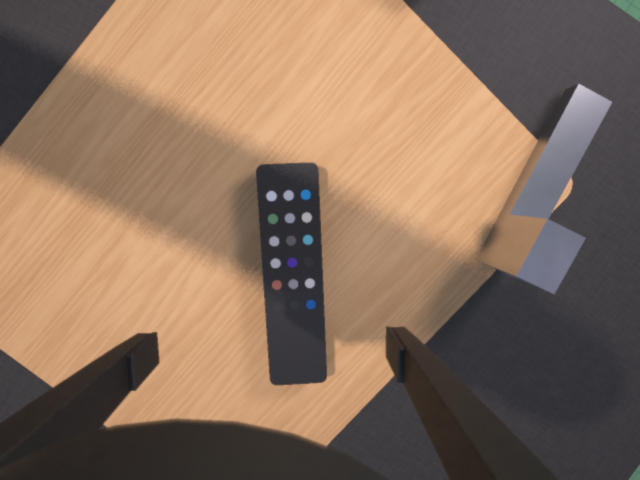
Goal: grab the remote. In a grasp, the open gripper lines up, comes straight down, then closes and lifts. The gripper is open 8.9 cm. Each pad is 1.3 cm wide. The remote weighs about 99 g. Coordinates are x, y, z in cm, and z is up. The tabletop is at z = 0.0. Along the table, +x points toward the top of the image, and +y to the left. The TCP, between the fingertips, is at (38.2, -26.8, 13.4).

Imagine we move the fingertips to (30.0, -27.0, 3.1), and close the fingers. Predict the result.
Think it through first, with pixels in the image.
Open fingertips: (229, 392) and (354, 388)
Their height above the table: 3.1 cm
Way in: clear.
Between the pads: nothing. They close 1.4 cm short of it.
Answer: The fingers miss it, and close on air.

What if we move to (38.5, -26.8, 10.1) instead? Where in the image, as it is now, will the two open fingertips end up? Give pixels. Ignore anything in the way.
(186, 310) and (370, 306)

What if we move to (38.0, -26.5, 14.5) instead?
(138, 366) and (384, 359)

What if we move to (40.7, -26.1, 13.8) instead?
(131, 288) and (372, 283)

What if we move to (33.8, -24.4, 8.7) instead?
(156, 386) and (321, 381)

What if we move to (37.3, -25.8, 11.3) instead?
(158, 345) and (354, 340)

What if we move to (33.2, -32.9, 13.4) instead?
(315, 458) and (524, 450)

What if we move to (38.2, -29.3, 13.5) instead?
(224, 348) and (450, 342)
